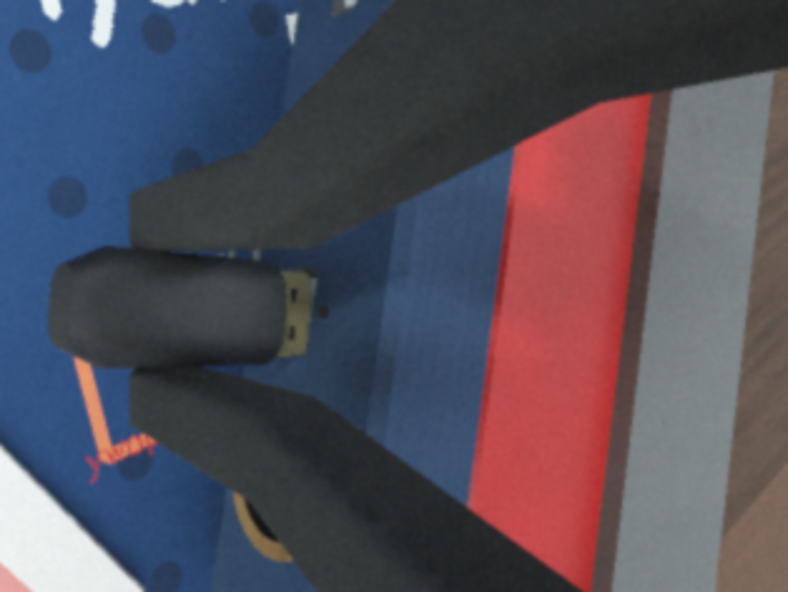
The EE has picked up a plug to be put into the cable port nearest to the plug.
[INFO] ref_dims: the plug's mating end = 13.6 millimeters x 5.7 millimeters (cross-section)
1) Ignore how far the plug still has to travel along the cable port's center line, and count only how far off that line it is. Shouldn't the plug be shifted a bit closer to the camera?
No

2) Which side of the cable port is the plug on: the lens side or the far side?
the lens side

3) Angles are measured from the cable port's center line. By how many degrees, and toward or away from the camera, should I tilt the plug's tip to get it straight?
5 degrees, toward the camera.

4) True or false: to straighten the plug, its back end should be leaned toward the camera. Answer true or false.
false

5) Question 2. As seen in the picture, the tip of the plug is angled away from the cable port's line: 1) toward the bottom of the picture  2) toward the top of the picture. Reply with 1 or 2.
2

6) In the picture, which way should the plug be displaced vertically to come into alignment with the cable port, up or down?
Up
